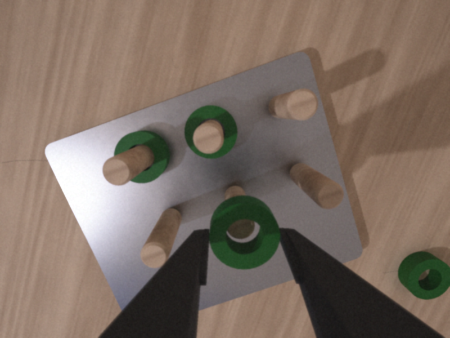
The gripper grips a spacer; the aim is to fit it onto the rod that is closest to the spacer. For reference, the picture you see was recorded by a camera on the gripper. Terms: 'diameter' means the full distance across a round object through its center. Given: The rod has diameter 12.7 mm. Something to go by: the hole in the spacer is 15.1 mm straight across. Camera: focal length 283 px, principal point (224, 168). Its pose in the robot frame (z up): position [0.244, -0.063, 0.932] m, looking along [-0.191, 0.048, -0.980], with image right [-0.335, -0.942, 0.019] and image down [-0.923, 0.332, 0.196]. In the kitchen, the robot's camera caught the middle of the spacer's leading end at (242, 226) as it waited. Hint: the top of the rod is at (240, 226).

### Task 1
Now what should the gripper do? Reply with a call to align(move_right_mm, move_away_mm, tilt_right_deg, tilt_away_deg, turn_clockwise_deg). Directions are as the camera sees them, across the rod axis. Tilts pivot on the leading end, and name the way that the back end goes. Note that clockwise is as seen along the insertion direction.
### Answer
align(-0.8, 0.1, 0, 0, 0)

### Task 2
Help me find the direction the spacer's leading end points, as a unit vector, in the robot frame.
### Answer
[0.00, 0.00, -1.00]

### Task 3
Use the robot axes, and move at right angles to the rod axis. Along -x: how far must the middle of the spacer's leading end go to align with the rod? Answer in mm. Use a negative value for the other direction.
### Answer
-0.1

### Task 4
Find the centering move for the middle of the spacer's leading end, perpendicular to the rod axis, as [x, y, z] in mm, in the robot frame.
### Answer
[0.1, 0.8, 0.0]

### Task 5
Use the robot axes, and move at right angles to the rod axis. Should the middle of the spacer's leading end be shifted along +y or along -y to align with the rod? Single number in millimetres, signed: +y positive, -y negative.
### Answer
0.8

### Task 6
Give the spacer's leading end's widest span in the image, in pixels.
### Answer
65 px

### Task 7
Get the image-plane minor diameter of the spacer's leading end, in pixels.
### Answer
61 px

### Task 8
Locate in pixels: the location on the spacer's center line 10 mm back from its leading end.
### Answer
(244, 236)

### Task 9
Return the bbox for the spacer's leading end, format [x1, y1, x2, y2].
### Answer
[210, 195, 274, 256]

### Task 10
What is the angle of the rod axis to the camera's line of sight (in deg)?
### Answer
23.2°

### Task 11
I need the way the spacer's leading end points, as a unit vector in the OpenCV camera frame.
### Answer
[-0.02, -0.20, 0.98]

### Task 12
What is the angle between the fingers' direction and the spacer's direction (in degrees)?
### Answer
5.4°

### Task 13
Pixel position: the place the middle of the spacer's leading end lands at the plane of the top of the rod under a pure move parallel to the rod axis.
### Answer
(242, 226)

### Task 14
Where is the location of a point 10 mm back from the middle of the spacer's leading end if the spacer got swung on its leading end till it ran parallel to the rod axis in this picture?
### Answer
(244, 236)
